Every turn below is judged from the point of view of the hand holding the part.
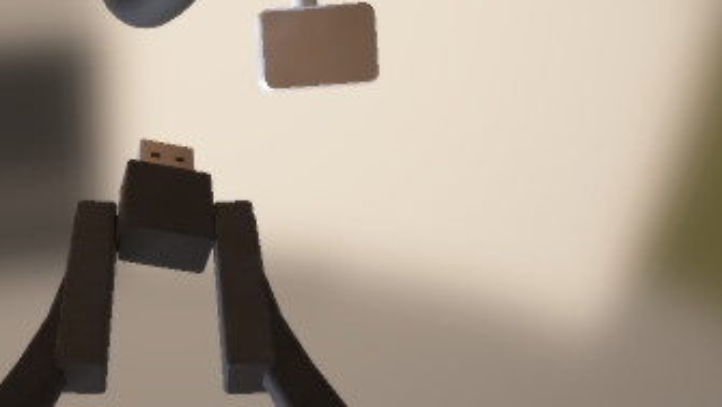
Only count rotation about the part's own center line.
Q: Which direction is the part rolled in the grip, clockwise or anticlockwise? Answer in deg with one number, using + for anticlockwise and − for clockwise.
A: -13

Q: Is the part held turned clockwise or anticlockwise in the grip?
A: Clockwise

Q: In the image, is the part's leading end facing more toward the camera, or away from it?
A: Away
